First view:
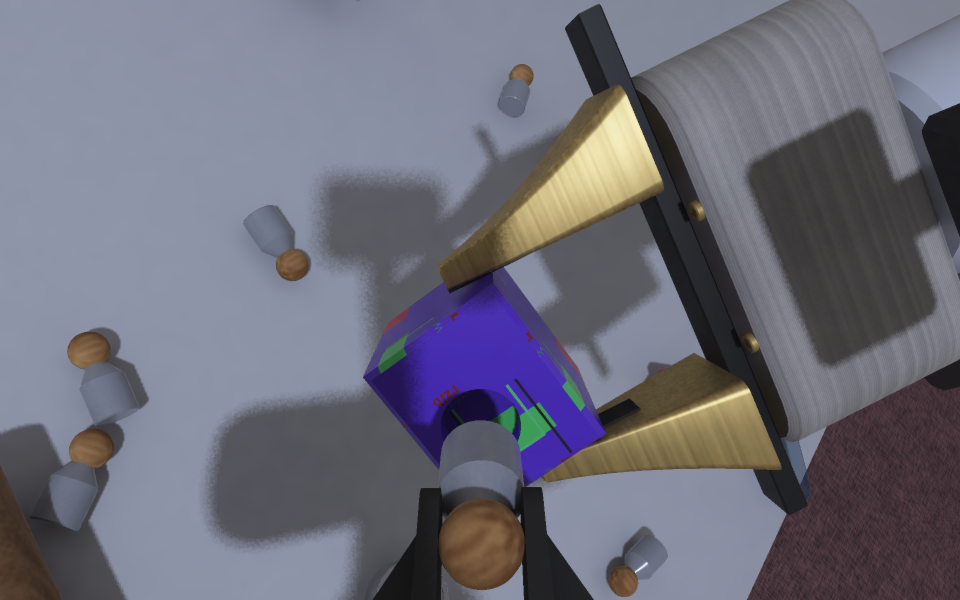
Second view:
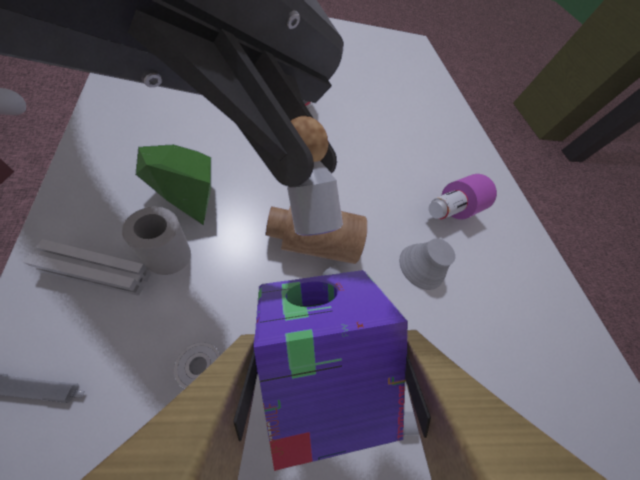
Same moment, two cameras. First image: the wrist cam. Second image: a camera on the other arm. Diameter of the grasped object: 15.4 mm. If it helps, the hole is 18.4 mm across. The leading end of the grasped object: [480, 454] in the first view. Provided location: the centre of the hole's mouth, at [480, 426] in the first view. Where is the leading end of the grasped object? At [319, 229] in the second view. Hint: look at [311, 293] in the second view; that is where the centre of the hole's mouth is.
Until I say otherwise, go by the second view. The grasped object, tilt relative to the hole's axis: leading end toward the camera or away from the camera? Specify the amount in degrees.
toward, 3 degrees
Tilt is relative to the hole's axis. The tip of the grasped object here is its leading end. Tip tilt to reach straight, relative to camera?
3° away from the camera.
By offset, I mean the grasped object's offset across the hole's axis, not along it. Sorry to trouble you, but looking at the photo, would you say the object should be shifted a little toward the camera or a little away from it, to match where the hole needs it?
away
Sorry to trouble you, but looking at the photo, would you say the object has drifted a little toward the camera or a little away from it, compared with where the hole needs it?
toward
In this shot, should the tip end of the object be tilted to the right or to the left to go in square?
It should be tilted to the left.
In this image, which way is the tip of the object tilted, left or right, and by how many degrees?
Right, 5 degrees
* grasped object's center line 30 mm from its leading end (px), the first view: [481, 558]
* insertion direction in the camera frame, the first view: [0.00, -0.24, 0.97]
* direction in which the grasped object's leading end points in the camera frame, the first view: [0.00, -0.34, 0.94]
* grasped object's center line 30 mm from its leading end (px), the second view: [302, 129]
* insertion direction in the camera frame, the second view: [0.06, 0.95, 0.30]
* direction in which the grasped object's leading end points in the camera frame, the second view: [0.16, 0.95, 0.25]
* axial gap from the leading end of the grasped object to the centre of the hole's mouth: 0.024 m
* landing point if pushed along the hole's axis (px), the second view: [323, 295]
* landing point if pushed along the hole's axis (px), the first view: [480, 408]
